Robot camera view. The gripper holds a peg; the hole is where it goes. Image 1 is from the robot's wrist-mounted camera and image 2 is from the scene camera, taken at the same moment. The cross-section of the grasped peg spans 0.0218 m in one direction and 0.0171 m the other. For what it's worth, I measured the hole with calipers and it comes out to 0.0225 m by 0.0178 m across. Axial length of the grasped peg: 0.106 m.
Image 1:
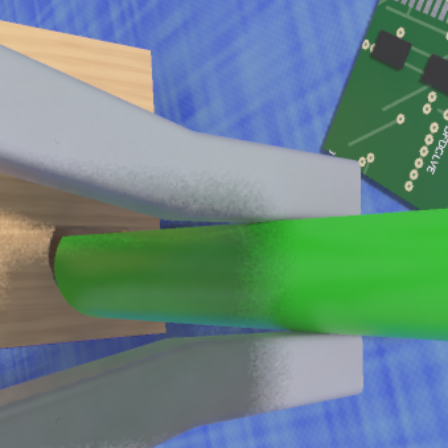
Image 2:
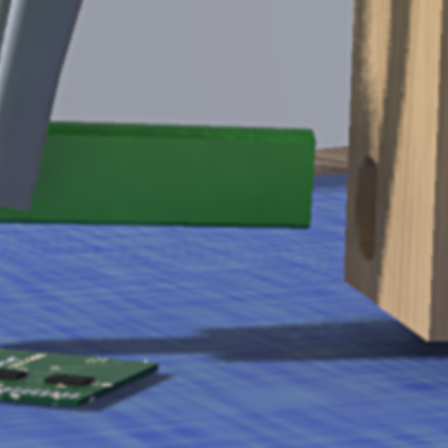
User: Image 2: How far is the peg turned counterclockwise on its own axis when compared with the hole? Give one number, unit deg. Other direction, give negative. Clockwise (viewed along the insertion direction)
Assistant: -2

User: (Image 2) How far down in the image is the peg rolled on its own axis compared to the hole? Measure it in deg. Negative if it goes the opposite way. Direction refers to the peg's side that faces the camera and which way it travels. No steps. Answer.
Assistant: 2

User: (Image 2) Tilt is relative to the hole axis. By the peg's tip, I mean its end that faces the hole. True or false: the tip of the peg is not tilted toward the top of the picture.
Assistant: True

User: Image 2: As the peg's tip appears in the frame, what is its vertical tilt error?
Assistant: Tip tilted down

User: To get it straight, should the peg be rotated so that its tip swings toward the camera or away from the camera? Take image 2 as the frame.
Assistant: Away from the camera

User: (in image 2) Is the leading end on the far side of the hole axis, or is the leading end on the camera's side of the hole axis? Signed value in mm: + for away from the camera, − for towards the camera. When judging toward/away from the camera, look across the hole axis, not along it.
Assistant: 1.9

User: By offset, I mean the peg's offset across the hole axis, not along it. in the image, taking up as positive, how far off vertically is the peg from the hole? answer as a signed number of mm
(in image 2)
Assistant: +6.7 mm

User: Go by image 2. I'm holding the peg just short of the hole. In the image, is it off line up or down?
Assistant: up

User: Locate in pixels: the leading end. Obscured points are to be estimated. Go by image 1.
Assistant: (101, 266)

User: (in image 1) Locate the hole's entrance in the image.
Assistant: (94, 257)

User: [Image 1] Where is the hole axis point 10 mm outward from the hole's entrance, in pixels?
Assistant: (119, 254)

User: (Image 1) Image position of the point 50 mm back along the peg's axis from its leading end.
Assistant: (254, 264)

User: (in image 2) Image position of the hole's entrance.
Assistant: (367, 209)

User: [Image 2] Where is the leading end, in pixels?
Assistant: (308, 178)

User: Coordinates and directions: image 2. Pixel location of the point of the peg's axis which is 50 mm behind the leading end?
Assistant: (71, 173)

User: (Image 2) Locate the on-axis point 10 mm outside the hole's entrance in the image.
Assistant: (322, 209)

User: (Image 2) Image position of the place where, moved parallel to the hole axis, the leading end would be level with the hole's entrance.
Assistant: (365, 178)

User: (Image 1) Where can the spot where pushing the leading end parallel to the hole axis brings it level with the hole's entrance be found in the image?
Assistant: (70, 270)
